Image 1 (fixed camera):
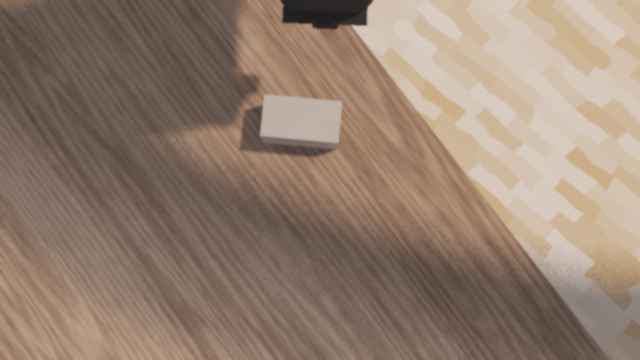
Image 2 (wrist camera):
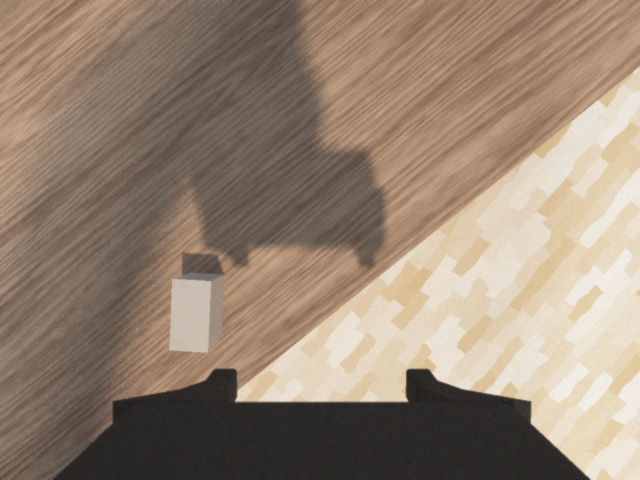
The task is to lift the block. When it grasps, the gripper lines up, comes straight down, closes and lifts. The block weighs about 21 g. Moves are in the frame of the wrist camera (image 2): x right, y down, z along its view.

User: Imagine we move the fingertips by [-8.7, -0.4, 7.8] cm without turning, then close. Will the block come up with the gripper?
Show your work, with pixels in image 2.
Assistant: Open fingertips: [125, 325] and [231, 325]
Their height above the table: 0.9 cm
Way in: clear.
The fingers overlap it by 1.7 cm from their tips.
Width at the pads: 2.3 cm
Once gripped, the pads press on it about 10° from head-on.
Weight: about 21 g
Center of mass: [198, 310], 1.0 cm horizontally from the middle of where it's gripped
The pads can hold that.
Answer: Yes
